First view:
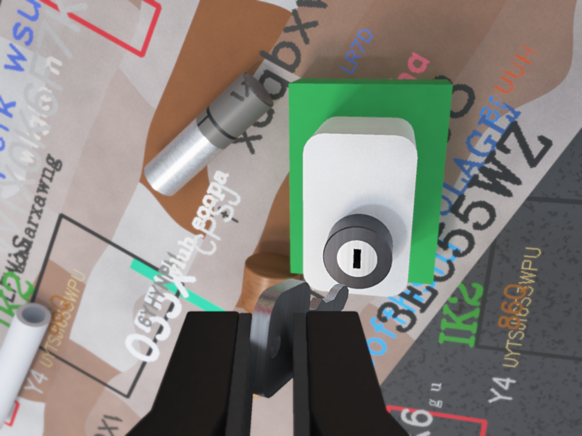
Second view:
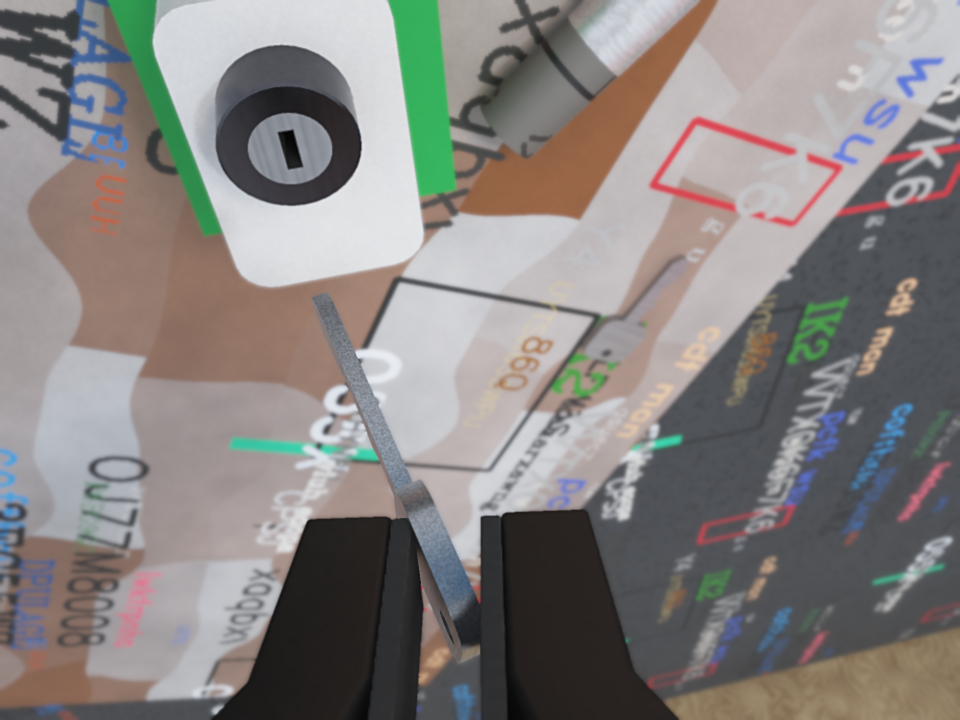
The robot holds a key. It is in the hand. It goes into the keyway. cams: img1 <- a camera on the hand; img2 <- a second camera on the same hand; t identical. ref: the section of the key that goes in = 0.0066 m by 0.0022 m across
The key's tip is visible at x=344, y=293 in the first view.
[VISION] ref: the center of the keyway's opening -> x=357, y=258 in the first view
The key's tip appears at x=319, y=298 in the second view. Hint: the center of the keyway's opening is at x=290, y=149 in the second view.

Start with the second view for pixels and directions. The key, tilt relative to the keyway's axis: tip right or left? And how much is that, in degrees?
left, 14°
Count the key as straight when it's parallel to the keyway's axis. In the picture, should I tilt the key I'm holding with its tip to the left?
No
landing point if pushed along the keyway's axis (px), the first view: x=354, y=247
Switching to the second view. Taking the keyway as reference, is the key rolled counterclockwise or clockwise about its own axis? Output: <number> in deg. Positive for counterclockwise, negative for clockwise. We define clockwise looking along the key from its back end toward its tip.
-2
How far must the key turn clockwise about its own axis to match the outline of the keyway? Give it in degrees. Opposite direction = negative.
-2
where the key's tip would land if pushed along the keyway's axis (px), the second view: x=303, y=169
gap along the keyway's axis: 30 mm
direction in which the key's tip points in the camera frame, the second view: [-0.42, -0.82, 0.39]
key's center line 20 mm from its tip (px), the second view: x=375, y=426
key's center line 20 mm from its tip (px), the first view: x=317, y=310
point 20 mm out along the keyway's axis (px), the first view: x=351, y=288
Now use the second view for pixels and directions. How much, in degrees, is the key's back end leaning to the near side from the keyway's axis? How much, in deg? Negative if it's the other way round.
-14
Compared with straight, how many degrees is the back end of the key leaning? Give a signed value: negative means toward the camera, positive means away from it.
+14°
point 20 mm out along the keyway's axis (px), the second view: x=299, y=231
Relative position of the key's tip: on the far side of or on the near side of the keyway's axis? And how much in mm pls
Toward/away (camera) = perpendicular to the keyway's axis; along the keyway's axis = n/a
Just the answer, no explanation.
far side, 4 mm
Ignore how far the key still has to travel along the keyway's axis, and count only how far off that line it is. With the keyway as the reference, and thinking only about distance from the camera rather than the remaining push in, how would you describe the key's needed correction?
Closer to the camera
